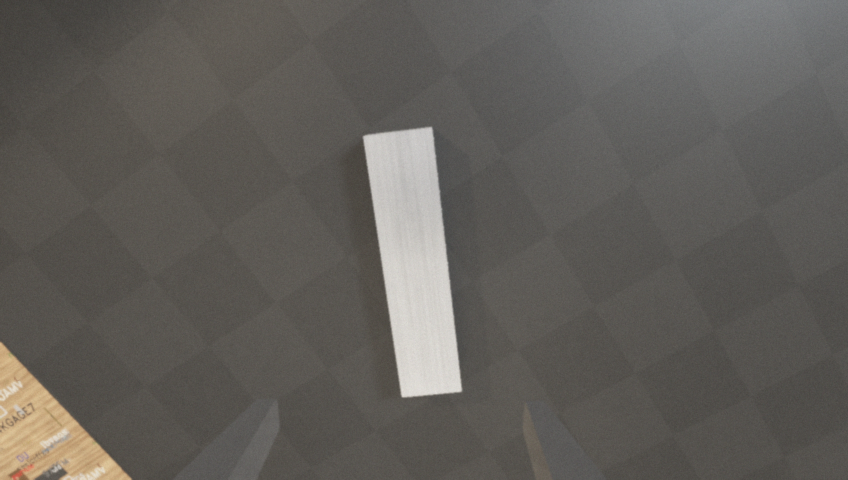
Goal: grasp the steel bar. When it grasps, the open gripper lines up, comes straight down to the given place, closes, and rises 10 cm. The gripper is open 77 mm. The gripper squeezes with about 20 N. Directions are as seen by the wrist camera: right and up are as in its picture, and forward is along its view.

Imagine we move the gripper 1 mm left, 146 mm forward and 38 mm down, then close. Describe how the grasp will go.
It swings in the fingers, since they grip too far from its center of mass.

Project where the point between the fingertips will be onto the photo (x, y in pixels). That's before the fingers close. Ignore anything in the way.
(411, 389)

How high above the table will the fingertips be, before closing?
14 mm

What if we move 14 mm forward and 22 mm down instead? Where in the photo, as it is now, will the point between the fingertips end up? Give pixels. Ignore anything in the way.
(402, 461)

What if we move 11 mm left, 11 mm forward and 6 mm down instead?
(368, 420)

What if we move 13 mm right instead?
(443, 413)

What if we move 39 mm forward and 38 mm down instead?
(405, 473)

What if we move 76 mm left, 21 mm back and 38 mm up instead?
(116, 300)

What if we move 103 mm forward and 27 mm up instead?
(410, 291)

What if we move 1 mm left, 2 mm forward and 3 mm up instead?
(396, 402)
